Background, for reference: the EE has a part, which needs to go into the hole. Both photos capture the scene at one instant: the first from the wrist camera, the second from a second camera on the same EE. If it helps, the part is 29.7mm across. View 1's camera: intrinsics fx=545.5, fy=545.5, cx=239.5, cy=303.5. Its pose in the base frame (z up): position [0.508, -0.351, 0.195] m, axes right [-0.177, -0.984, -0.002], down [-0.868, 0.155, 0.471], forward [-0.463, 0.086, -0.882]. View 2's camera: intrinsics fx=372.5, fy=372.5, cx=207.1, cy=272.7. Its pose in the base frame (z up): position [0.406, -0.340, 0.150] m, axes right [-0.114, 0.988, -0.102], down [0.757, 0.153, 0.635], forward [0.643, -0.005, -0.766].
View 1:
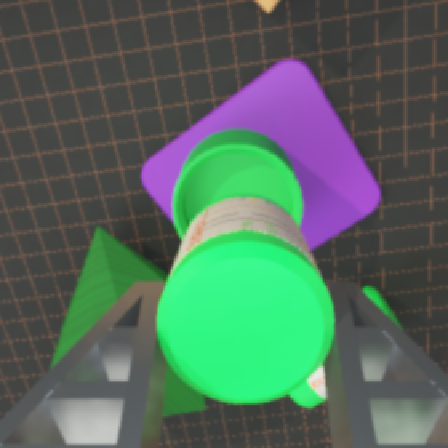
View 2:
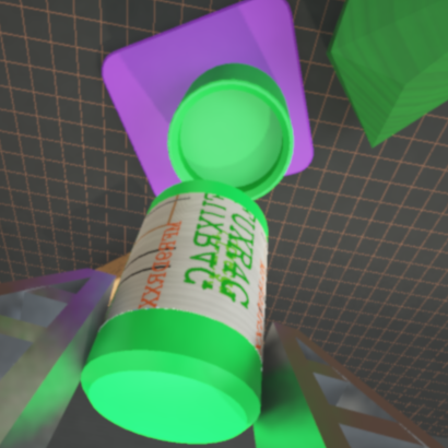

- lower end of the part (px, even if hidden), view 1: (243,252)
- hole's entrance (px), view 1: (237,210)
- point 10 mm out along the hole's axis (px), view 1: (237,221)
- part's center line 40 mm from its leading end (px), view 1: (245,315)
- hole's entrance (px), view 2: (229,148)
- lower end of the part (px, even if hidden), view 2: (207,227)
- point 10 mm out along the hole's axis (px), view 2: (227,161)
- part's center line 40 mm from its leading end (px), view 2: (176,371)
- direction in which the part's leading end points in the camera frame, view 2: [0.14, -0.71, 0.69]
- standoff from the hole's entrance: 43.6 mm
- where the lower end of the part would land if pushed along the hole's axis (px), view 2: (220,157)
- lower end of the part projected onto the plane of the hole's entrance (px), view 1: (243,199)
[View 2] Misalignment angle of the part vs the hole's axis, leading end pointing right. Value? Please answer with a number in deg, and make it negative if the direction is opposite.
+1.2
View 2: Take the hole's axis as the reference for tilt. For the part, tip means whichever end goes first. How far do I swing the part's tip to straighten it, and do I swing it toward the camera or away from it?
6.6°, away from the camera
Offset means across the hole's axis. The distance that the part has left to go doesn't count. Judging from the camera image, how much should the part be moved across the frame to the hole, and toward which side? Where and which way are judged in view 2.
2.4 mm toward the right
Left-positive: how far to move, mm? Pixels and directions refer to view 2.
-2.4 mm
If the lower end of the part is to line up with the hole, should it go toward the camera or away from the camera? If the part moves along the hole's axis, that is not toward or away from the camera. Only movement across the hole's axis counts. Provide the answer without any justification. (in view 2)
toward
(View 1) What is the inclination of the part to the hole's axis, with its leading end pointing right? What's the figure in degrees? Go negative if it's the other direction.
-0.1
